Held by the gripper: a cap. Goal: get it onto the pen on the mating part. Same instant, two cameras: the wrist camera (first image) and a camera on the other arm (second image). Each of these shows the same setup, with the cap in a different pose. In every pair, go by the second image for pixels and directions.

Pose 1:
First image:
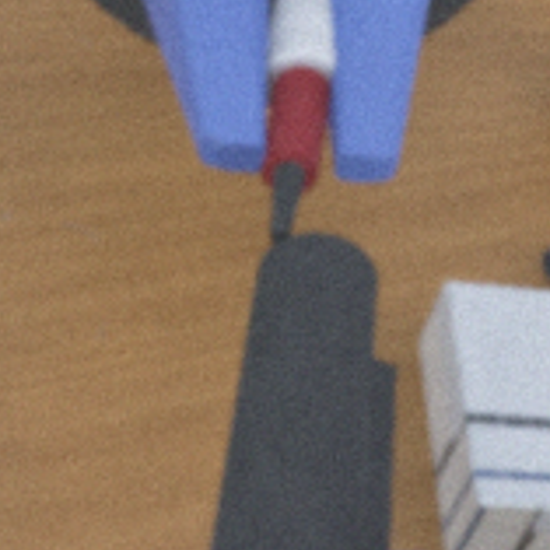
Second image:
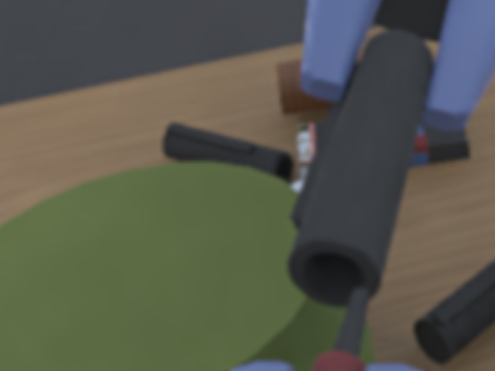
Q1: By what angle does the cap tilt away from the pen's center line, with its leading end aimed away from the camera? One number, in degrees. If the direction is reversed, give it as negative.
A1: 0
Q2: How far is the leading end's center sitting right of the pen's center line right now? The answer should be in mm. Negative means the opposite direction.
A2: -4.0
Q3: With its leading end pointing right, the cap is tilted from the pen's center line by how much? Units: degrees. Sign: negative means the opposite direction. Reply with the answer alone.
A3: 0
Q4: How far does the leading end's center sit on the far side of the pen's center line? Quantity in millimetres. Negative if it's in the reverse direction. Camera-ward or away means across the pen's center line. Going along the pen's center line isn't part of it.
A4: 2.3
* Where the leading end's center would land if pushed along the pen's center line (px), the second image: [327, 297]

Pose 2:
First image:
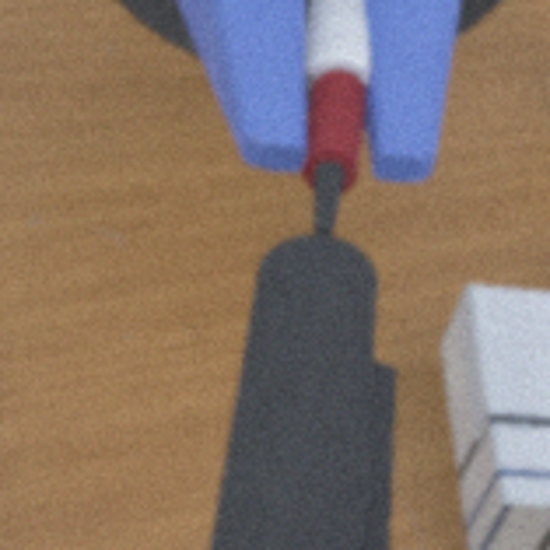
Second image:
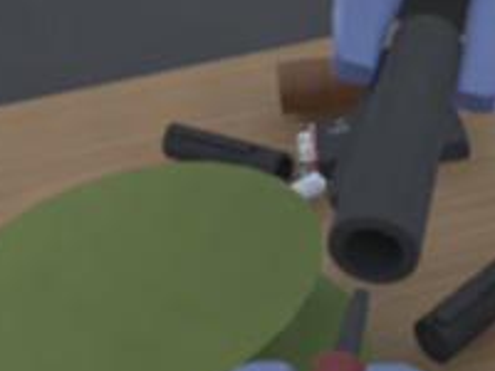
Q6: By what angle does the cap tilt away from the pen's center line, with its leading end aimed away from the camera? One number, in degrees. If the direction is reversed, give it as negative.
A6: 0
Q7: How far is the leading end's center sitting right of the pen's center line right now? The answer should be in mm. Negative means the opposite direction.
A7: 0.0
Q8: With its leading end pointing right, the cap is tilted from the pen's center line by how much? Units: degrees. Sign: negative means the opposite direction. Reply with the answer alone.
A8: 0
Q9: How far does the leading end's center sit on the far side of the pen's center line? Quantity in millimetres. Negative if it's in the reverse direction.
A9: 0.0
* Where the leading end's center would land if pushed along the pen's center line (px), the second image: [361, 293]

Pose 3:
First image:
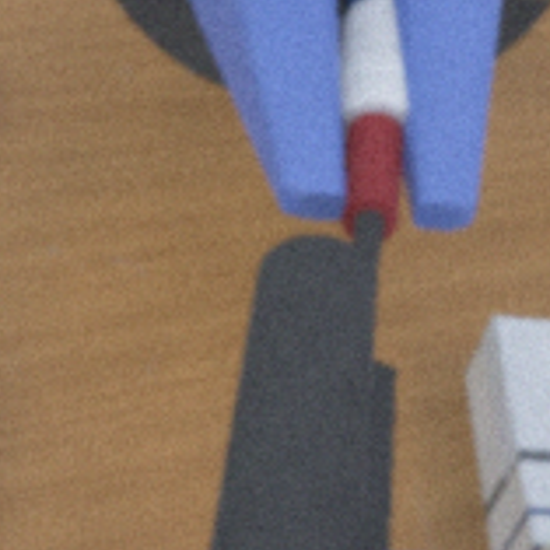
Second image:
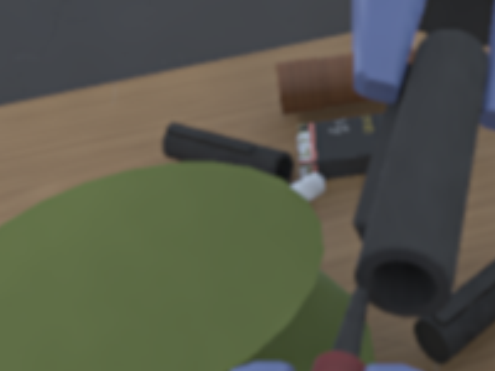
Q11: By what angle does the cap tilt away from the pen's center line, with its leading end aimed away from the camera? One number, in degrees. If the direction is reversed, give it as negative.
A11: 0
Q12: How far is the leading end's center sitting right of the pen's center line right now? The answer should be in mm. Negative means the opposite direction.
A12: 4.7
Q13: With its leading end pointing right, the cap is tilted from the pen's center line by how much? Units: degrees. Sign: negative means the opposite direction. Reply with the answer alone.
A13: 0
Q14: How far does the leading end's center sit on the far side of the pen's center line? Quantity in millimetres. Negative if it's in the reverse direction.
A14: -2.3
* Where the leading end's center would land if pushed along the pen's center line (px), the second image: [401, 290]
